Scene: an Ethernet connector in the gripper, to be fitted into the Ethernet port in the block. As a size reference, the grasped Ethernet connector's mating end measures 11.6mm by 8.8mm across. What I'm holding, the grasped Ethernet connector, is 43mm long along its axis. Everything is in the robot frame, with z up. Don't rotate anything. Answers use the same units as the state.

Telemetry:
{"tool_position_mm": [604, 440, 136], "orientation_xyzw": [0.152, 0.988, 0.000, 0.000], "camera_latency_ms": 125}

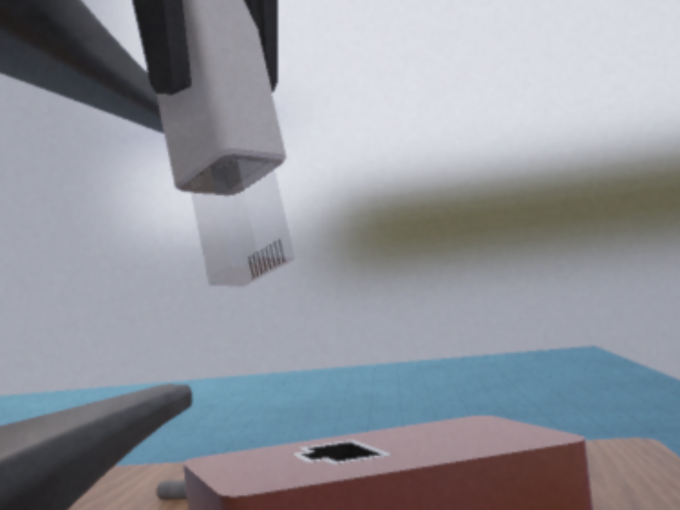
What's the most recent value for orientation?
[0.152, 0.988, 0.000, 0.000]

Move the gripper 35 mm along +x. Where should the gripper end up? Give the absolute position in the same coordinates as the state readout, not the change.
[639, 440, 136]

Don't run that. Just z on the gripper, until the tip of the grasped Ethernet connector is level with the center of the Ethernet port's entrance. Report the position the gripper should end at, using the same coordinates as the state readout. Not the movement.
[604, 440, 109]
